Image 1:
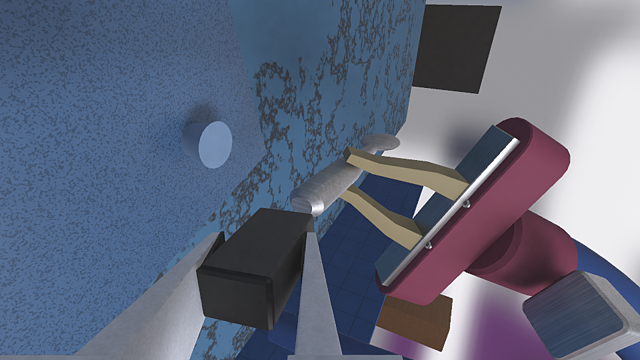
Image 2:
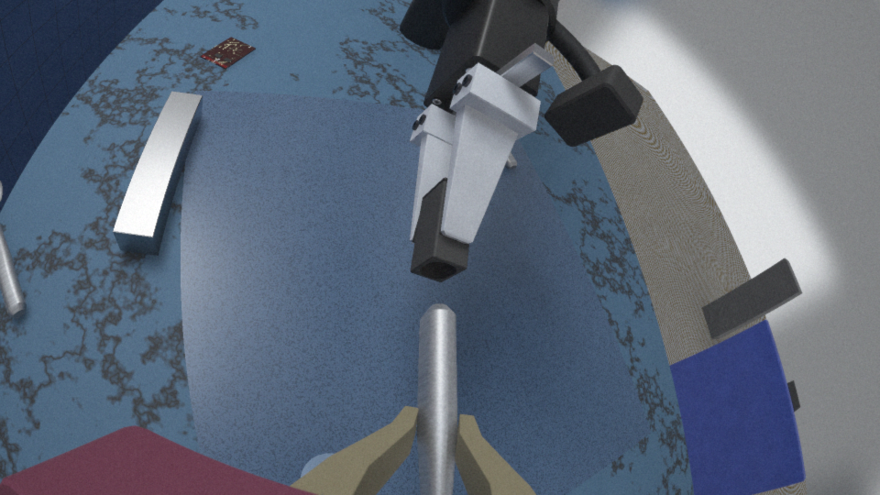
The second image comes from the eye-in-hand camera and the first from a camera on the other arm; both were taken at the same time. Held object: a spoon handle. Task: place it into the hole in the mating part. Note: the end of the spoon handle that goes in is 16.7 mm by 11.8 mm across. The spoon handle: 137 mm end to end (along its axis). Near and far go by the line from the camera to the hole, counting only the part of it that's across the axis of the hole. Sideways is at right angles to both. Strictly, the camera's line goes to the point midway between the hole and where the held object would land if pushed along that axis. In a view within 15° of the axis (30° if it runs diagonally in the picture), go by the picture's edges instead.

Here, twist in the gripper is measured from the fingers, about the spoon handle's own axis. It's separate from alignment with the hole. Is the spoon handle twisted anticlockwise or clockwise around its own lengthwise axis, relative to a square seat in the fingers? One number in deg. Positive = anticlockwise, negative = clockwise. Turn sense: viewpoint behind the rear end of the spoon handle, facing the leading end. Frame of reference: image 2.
-24

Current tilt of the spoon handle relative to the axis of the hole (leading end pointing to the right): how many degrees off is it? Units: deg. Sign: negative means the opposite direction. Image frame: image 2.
-6

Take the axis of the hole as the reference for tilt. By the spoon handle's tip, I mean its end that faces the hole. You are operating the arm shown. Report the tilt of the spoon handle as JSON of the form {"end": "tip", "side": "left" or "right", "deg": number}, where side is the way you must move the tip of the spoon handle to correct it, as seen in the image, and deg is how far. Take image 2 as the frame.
{"end": "tip", "side": "right", "deg": 6}

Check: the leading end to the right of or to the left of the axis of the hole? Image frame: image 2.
right

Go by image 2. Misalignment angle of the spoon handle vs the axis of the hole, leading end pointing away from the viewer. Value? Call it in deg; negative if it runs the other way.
+10

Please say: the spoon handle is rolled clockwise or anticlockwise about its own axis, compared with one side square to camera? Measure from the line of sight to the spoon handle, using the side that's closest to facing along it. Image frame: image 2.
clockwise

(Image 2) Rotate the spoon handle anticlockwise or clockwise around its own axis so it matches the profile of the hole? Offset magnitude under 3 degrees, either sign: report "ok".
clockwise

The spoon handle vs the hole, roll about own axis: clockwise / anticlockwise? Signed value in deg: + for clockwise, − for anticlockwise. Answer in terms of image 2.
-5
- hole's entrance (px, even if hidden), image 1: [286, 229]
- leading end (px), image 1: [301, 206]
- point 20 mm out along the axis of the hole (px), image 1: [303, 206]
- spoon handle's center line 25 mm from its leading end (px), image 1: [327, 185]
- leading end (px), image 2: [437, 309]
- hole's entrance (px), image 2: [437, 270]
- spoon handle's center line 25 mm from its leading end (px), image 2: [437, 370]
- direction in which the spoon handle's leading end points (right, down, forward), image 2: [0.01, -0.80, 0.60]
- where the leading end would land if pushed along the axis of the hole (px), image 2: [442, 272]
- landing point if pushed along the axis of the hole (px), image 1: [287, 224]
